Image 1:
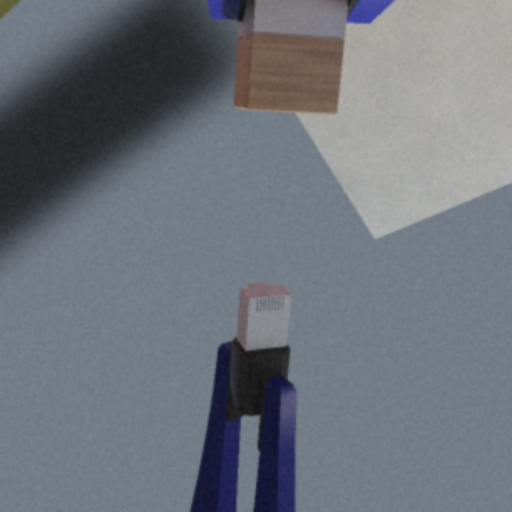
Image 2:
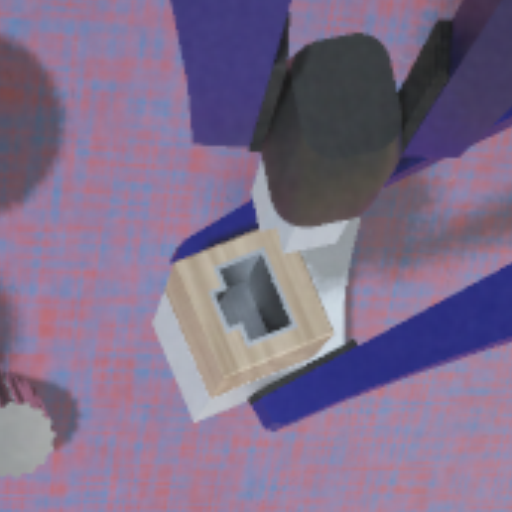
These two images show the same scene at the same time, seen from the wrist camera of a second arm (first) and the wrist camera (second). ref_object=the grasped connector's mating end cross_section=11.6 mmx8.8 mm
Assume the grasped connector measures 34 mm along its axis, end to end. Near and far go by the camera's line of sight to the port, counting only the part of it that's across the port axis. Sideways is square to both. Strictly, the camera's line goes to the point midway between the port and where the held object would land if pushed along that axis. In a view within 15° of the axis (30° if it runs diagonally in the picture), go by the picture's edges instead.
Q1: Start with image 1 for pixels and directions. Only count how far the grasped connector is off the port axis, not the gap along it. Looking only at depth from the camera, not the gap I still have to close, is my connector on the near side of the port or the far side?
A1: It's on the far side.
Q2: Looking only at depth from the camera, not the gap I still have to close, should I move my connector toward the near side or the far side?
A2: Toward the near side.
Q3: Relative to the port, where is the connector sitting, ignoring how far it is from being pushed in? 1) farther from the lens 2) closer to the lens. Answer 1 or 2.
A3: 1
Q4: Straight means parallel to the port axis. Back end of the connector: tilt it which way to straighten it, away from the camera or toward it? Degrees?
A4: Toward the camera, 5°
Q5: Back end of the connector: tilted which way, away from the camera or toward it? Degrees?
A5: Away from the camera, 5°
